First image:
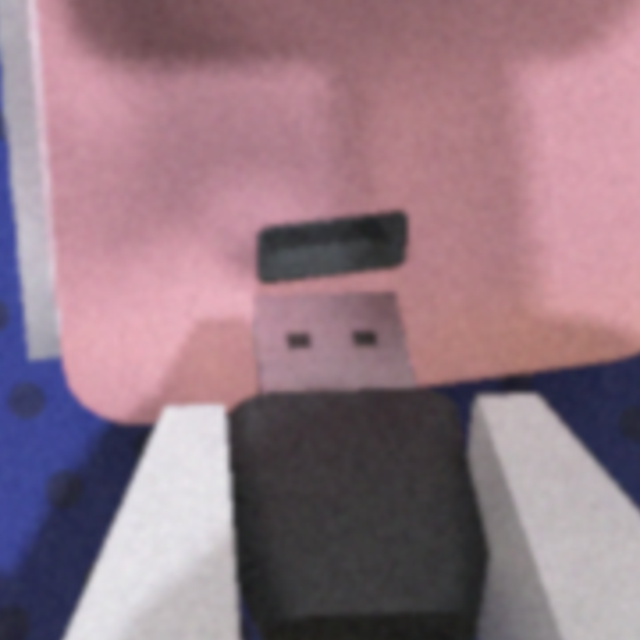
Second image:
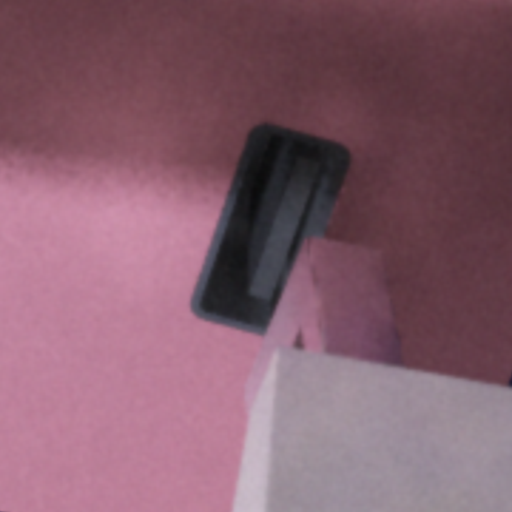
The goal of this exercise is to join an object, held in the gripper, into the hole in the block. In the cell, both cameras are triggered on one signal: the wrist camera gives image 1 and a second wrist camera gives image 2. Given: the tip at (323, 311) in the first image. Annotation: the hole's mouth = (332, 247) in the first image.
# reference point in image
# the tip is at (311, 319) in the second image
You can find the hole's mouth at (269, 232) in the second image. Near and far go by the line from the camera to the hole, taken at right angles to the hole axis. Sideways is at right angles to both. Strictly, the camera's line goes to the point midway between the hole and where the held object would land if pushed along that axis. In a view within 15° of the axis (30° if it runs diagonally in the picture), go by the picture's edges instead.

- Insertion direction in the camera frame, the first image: [-0.17, -0.42, 0.89]
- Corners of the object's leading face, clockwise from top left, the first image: (252, 293), (396, 288), (393, 328), (252, 332)
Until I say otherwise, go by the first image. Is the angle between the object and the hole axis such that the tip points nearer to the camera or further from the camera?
Nearer
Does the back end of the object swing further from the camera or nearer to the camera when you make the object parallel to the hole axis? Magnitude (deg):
Nearer, 4°
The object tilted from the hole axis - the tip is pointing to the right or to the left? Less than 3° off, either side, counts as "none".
Right
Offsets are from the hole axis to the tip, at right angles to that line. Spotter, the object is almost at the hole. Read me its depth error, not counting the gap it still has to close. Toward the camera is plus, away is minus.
-2.2 mm
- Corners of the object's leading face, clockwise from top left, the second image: (306, 232), (384, 247), (317, 400), (242, 387)
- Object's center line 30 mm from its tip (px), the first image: (368, 625)
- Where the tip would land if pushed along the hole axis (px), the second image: (309, 274)
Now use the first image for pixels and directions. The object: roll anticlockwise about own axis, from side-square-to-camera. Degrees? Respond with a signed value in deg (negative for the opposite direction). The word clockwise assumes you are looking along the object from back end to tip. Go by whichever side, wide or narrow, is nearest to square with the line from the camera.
-8
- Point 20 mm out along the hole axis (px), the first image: (403, 395)
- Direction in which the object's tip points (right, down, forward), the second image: [-0.02, -0.54, 0.84]
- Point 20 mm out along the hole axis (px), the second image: (272, 442)
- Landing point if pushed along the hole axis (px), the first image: (310, 279)
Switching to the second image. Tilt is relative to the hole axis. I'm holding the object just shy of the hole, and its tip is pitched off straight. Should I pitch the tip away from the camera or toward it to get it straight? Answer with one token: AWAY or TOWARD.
AWAY
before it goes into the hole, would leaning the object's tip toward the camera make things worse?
yes
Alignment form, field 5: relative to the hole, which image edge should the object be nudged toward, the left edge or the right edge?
Left edge
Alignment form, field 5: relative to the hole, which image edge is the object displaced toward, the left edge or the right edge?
Right edge
